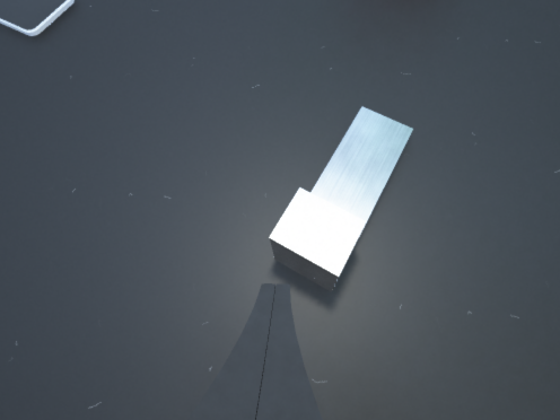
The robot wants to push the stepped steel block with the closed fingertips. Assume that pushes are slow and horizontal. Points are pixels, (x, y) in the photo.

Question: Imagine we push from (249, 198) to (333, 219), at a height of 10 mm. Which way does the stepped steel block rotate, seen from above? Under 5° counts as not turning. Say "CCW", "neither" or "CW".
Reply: CCW
